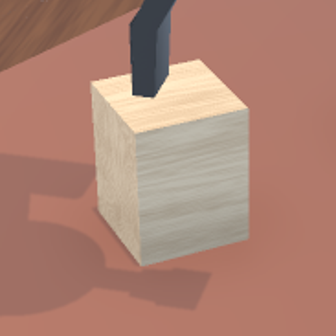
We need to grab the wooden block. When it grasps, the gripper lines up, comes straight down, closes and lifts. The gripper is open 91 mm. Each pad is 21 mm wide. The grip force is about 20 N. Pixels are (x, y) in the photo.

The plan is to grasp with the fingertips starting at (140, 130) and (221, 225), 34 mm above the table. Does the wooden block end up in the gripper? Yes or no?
Yes
